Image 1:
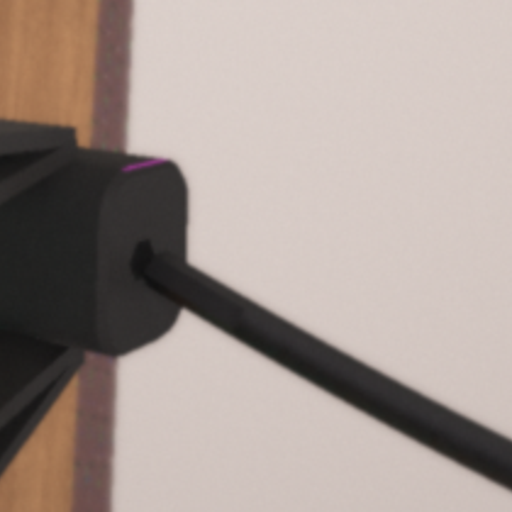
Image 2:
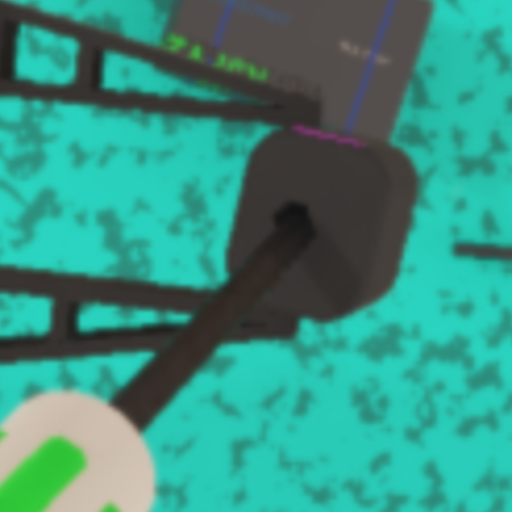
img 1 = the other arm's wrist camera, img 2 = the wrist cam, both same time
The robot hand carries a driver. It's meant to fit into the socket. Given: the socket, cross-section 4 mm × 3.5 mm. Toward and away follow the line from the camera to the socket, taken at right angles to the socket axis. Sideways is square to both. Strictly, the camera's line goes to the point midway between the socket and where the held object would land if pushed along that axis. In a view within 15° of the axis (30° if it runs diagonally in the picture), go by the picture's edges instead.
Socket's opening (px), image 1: [142, 259]
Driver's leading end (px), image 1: [154, 266]
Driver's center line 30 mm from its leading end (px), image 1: [455, 436]
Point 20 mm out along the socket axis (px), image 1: [359, 295]
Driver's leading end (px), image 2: [299, 230]
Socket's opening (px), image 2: [292, 220]
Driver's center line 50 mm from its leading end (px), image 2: [79, 466]
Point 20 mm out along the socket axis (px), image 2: [245, 229]
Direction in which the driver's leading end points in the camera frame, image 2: [0.46, -0.27, 0.85]
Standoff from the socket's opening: 0.6 mm
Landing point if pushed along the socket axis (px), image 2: [300, 229]
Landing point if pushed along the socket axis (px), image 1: [147, 265]
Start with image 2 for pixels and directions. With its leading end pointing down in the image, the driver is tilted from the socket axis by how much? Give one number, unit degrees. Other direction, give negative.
-18
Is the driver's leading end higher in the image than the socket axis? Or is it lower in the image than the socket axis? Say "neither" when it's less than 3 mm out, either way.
neither
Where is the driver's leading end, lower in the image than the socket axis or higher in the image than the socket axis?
Lower
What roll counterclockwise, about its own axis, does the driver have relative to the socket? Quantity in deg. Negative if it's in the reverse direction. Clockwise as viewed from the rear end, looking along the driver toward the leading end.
5
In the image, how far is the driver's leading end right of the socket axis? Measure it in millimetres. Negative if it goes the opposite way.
0.7
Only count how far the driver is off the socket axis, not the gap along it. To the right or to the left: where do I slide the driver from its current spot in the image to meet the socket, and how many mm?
To the left, 0.7 mm
